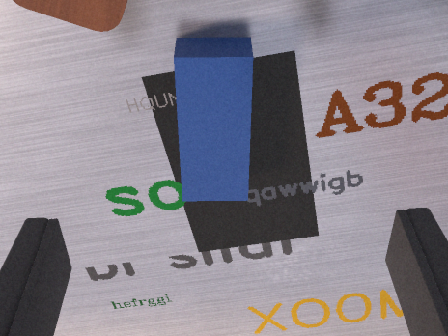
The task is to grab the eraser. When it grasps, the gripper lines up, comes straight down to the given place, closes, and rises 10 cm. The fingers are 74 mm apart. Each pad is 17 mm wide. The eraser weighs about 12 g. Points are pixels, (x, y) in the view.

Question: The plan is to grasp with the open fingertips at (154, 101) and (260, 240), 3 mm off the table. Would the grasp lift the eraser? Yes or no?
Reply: No
